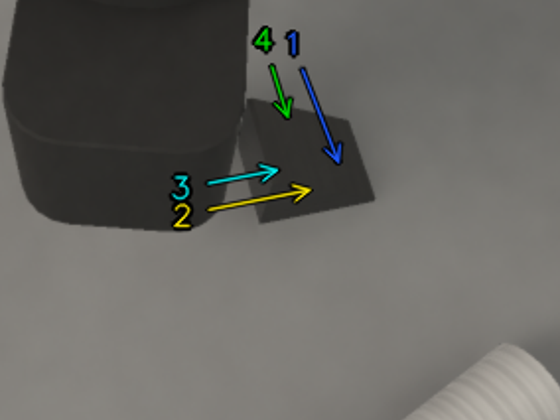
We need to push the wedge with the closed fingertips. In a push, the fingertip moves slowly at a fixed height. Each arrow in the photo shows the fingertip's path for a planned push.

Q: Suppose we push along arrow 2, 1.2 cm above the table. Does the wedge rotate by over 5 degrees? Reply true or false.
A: true

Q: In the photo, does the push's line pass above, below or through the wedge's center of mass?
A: Below it

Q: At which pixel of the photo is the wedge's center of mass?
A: [293, 161]

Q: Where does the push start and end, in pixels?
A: From [208, 209] to [309, 190]
